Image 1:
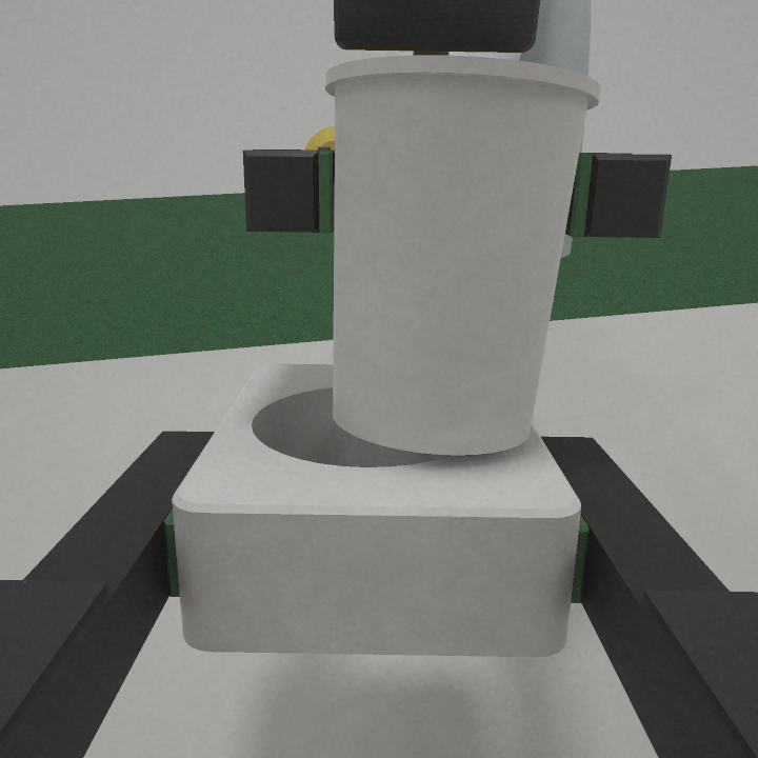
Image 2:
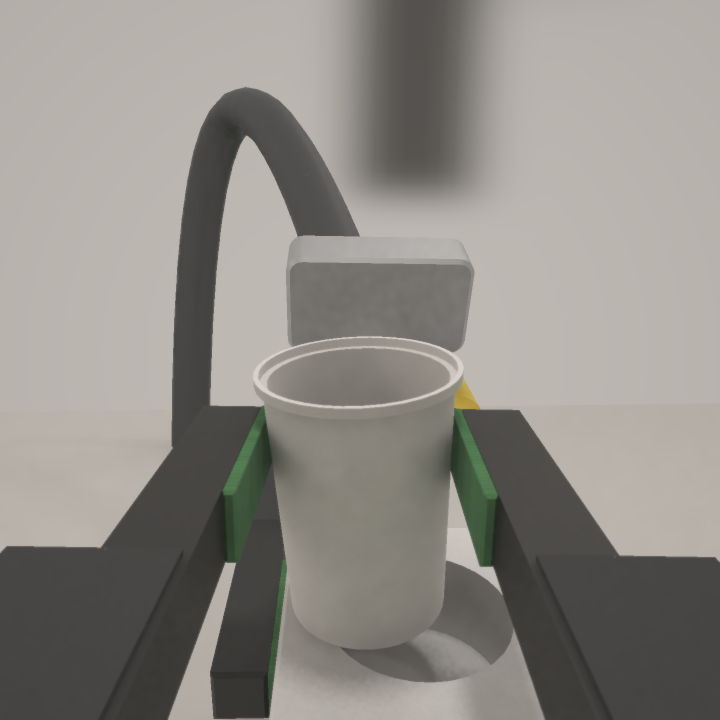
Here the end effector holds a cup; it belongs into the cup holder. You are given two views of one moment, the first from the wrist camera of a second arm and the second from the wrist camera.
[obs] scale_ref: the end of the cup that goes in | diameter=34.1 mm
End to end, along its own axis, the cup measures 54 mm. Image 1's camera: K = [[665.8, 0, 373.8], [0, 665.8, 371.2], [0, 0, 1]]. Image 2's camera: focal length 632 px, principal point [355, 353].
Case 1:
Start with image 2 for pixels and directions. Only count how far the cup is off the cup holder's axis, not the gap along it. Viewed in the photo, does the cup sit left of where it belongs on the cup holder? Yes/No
Yes
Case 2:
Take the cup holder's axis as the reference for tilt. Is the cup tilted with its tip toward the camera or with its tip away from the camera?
It's tilted 2° with its tip away from the camera.
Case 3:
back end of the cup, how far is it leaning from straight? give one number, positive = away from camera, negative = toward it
-2°
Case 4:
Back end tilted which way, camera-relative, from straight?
Toward the camera.
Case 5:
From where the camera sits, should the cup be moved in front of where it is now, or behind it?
in front
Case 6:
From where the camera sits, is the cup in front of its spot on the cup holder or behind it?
behind
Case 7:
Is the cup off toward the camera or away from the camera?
away from the camera
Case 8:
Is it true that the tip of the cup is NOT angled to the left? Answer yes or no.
yes
